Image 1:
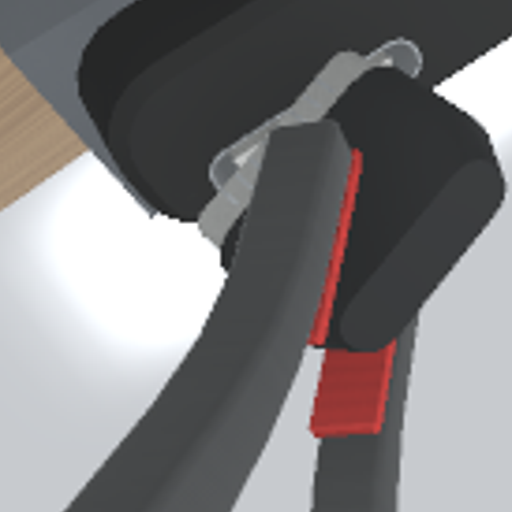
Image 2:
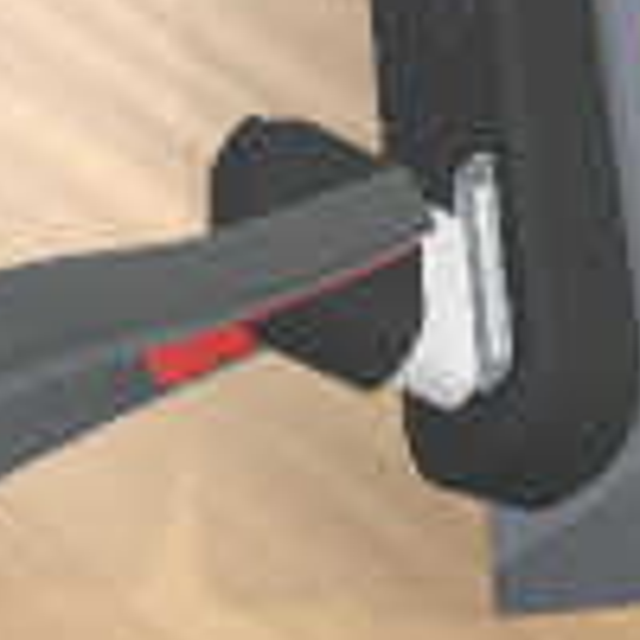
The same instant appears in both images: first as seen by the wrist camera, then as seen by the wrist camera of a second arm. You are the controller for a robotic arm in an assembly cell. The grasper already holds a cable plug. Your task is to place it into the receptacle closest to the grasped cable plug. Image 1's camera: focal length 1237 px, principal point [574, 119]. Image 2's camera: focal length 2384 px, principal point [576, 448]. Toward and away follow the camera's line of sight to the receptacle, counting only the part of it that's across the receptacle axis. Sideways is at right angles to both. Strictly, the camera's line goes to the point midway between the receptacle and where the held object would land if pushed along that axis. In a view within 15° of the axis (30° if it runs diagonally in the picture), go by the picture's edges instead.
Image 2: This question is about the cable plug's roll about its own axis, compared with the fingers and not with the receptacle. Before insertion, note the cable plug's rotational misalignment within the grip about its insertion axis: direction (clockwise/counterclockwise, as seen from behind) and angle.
Counterclockwise, 16.4°
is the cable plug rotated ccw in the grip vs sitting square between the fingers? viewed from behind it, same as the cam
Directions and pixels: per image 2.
yes
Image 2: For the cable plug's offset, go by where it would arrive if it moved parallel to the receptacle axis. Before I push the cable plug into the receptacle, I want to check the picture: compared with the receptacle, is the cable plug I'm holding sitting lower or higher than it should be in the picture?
lower
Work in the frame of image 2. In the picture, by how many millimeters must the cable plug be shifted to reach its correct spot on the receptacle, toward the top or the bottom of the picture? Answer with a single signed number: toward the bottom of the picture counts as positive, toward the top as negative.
-5.0 mm
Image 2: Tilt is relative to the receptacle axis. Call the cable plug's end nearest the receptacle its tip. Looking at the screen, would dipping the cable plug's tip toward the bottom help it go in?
No
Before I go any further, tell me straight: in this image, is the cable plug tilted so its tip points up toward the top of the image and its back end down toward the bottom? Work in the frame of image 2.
No
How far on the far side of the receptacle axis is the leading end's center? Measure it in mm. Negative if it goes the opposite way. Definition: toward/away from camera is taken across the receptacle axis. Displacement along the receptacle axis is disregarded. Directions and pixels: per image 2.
-2.0
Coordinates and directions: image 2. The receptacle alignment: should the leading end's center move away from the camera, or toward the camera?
Away
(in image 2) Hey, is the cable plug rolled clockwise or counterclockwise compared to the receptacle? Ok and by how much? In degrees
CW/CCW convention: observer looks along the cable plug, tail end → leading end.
Counterclockwise, 12.4°
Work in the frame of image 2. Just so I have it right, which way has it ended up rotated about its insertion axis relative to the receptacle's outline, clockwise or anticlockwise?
Anticlockwise
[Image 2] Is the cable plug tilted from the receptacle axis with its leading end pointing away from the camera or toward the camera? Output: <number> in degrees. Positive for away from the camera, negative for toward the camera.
-8.0
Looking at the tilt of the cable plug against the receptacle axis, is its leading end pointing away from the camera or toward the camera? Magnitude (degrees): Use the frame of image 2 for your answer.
Toward, 8.0°
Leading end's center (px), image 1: [282, 145]
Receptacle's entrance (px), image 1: [318, 116]
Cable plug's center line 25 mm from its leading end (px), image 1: [415, 248]
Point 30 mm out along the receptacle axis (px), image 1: [441, 275]
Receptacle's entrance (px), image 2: [481, 269]
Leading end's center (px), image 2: [456, 313]
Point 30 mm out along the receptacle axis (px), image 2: [231, 185]
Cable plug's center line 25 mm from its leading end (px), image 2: [245, 210]
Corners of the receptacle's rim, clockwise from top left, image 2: [454, 178], [488, 149], [511, 367], [475, 394]
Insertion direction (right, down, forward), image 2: [0.78, 0.23, 0.59]
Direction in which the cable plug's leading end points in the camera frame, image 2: [0.80, 0.37, 0.47]
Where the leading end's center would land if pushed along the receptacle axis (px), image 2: [476, 319]
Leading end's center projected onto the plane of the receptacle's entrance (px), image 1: [273, 132]
